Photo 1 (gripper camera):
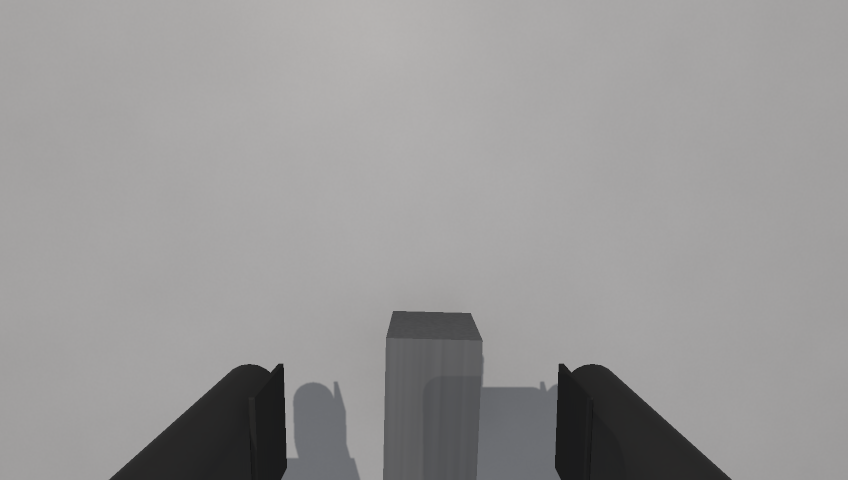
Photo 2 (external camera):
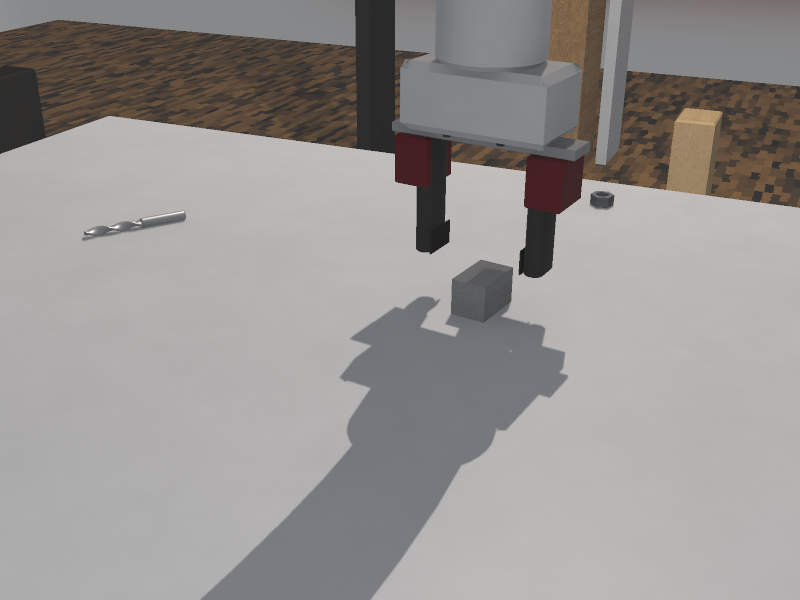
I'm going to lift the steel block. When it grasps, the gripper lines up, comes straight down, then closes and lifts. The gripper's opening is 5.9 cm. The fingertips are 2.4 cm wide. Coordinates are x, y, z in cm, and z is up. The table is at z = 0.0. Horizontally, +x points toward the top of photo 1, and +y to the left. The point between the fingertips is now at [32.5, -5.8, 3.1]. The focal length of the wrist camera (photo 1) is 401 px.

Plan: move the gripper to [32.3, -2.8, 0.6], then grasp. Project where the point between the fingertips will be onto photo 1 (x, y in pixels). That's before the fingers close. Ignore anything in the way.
[315, 376]

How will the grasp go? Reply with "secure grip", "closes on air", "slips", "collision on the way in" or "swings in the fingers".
collision on the way in
